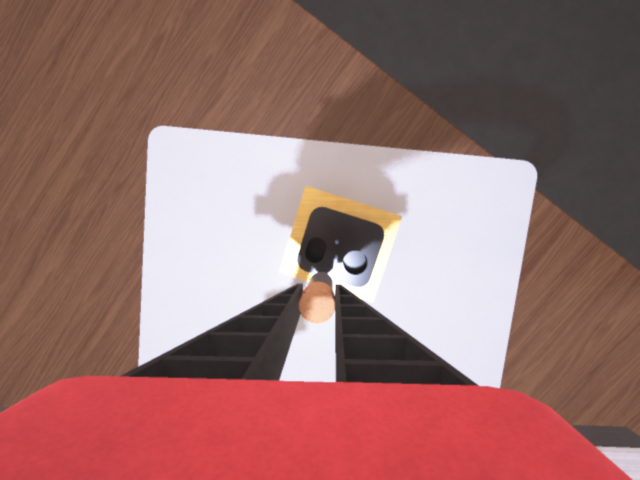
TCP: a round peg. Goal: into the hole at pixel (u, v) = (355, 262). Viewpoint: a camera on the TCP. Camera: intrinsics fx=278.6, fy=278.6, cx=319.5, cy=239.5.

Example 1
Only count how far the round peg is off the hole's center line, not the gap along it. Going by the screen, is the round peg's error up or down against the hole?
The error is down on the screen.
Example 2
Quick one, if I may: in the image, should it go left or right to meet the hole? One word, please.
right
